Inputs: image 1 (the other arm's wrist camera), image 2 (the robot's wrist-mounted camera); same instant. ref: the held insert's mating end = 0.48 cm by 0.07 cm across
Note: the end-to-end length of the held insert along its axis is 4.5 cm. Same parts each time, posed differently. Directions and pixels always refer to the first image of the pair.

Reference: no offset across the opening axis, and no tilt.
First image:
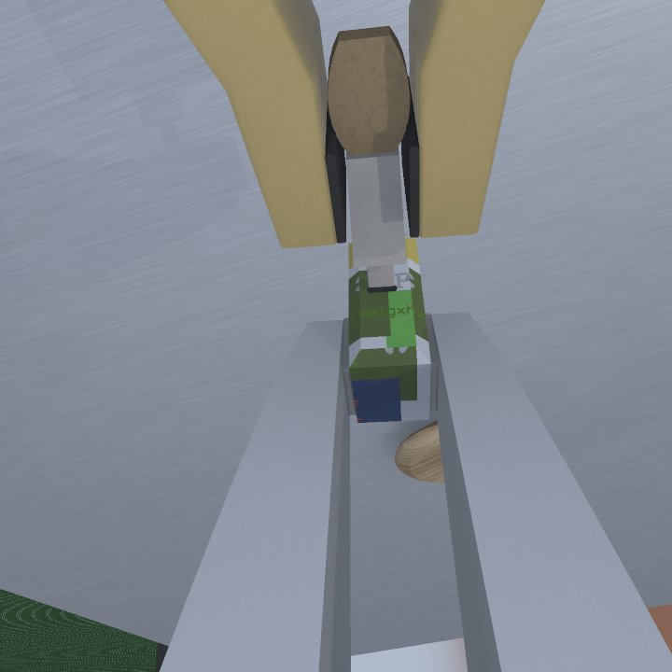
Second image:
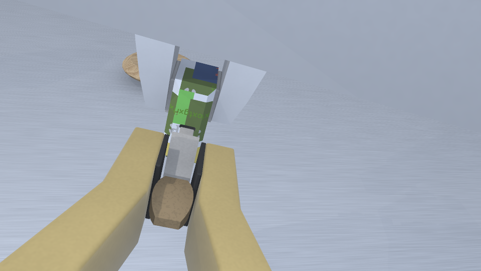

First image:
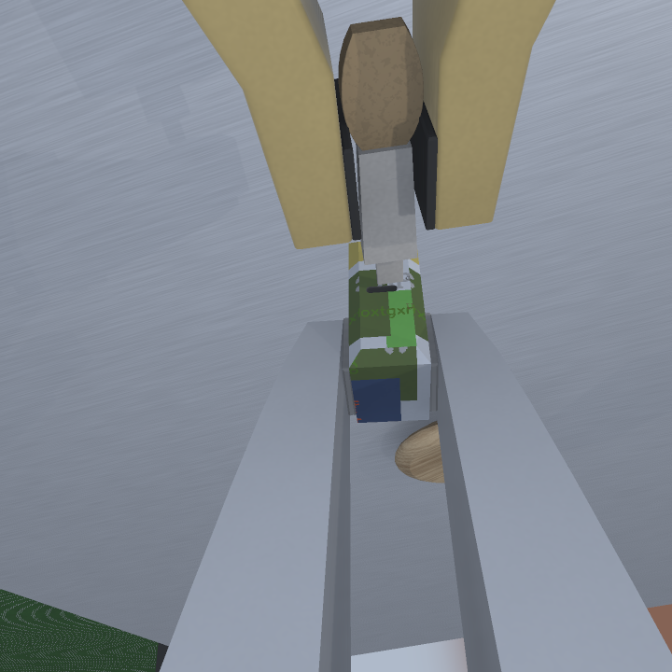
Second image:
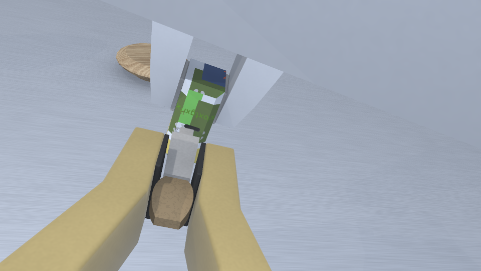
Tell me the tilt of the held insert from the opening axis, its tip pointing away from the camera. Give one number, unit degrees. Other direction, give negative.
0
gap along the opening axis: 2 mm

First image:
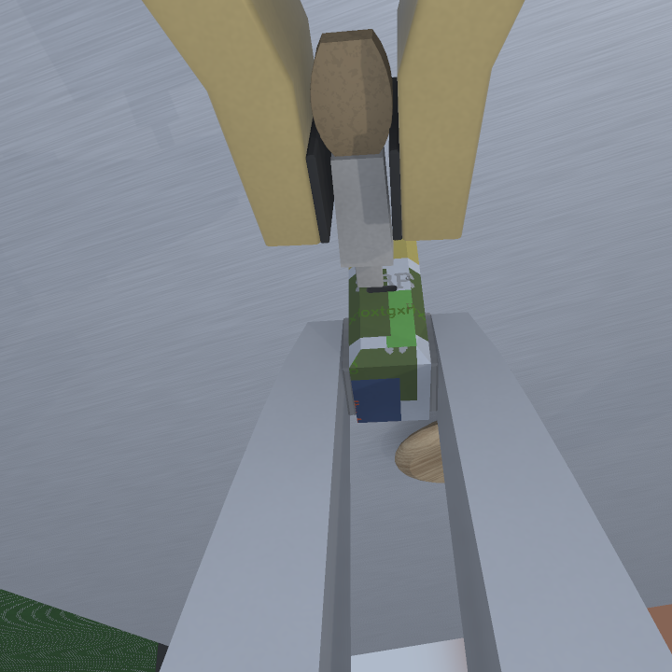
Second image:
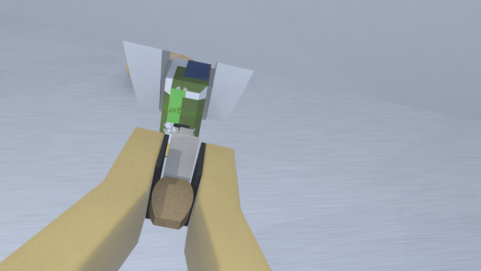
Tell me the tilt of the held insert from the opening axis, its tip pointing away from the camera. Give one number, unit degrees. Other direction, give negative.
0
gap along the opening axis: 1 mm
